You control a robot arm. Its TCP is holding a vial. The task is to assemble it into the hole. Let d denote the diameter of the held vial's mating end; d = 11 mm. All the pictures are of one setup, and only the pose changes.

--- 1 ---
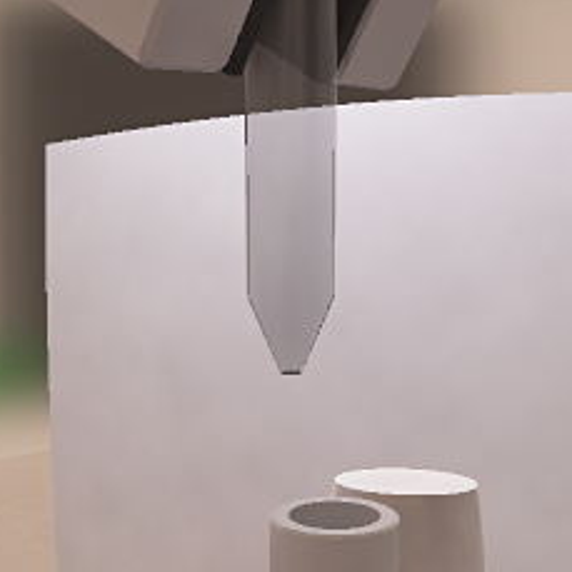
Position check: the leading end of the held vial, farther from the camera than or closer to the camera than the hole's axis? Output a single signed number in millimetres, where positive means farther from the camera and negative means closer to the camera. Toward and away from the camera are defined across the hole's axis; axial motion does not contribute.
+4.2
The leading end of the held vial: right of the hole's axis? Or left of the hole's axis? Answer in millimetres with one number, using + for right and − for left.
-5.6
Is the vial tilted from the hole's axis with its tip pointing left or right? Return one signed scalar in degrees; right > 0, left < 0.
0.0
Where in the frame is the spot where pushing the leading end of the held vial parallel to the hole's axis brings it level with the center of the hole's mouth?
[291, 504]

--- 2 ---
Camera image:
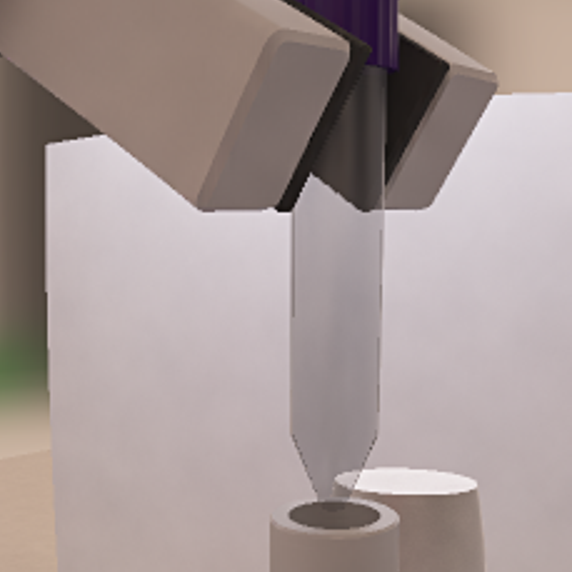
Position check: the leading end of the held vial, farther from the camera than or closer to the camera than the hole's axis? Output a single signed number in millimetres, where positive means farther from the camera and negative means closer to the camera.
-0.3
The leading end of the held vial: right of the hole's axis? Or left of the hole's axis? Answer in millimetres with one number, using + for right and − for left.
-0.2
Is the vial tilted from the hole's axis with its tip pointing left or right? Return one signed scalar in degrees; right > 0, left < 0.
-0.4
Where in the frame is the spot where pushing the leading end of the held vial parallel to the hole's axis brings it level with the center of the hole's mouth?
[332, 515]

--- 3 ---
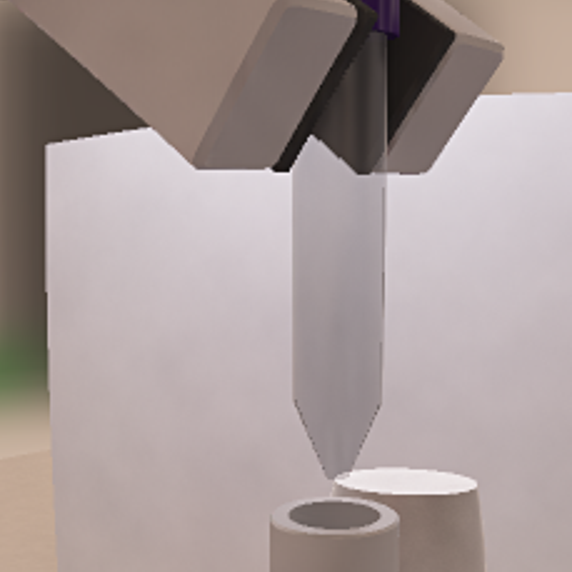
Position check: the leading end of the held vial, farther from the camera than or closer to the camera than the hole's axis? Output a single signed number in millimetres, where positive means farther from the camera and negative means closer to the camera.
-0.2
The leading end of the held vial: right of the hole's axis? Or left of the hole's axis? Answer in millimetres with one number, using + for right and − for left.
+0.3
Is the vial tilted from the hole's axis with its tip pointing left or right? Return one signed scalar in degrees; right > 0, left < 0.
0.0
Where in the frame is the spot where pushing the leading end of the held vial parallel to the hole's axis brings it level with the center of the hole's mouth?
[336, 515]

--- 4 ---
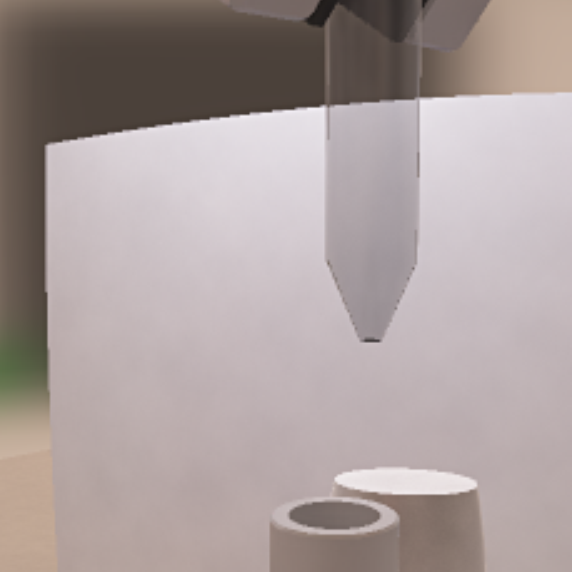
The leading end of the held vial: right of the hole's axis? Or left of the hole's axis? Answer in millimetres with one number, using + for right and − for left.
+4.2
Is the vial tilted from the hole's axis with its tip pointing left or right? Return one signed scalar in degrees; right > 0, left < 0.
0.0
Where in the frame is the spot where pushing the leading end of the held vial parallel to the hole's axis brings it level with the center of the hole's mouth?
[367, 515]

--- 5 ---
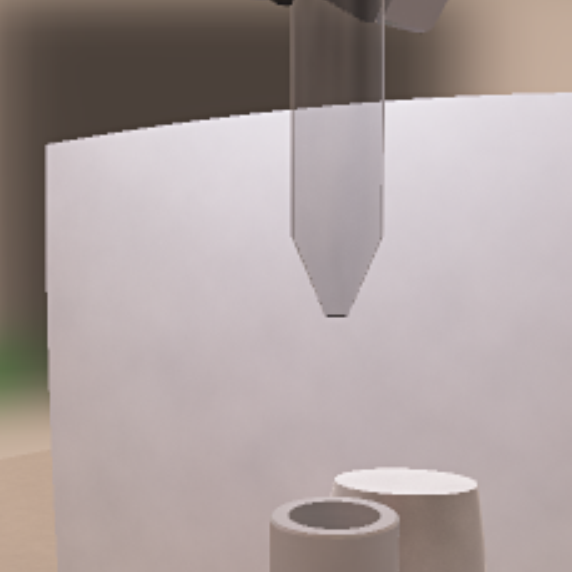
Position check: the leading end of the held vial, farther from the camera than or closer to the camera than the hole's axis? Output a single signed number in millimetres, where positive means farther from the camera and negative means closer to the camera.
0.0
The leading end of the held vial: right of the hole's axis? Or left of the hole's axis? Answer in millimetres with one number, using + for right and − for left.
0.0
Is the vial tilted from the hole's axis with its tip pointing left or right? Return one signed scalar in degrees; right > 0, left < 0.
0.0
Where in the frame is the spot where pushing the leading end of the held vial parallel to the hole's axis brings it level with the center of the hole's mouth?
[334, 514]

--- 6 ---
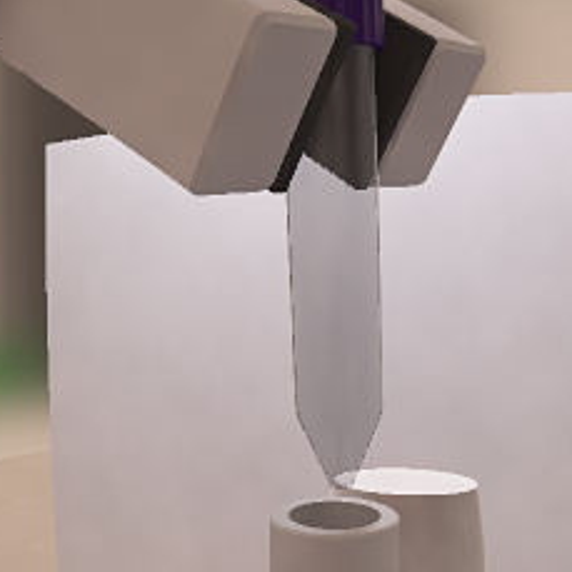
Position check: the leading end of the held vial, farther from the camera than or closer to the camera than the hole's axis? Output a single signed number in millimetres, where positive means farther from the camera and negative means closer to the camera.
+1.1
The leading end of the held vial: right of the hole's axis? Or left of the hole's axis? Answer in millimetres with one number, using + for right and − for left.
+0.9
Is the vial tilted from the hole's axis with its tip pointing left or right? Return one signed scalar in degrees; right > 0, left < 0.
+2.2
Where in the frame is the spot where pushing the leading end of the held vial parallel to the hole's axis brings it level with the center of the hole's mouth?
[341, 512]

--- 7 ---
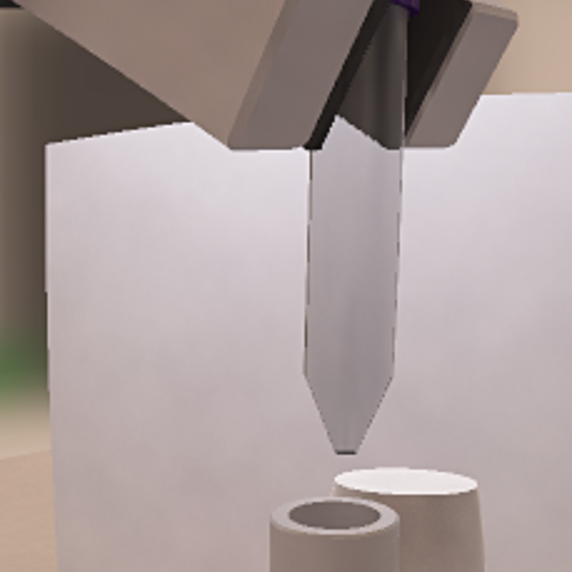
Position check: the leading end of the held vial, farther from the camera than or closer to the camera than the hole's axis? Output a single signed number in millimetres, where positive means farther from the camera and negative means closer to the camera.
-1.2
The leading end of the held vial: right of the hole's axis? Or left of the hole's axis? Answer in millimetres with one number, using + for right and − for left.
+1.3
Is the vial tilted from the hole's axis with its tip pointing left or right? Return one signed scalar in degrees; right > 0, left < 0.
-1.5
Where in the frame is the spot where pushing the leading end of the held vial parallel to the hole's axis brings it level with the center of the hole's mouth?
[344, 517]

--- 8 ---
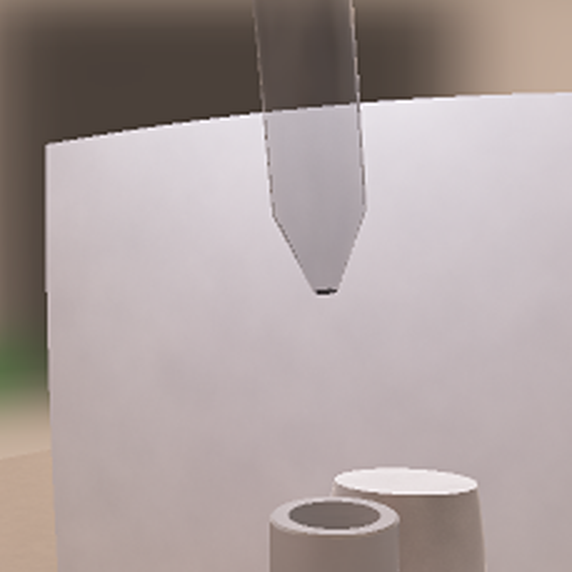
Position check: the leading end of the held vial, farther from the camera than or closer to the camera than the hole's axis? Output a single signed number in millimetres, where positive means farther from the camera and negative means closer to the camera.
-1.8
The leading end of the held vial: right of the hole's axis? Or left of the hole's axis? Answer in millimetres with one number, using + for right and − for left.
-1.3
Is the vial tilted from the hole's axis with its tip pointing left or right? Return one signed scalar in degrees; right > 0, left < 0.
+4.3
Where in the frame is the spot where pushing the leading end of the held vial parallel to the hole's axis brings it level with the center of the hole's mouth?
[324, 518]
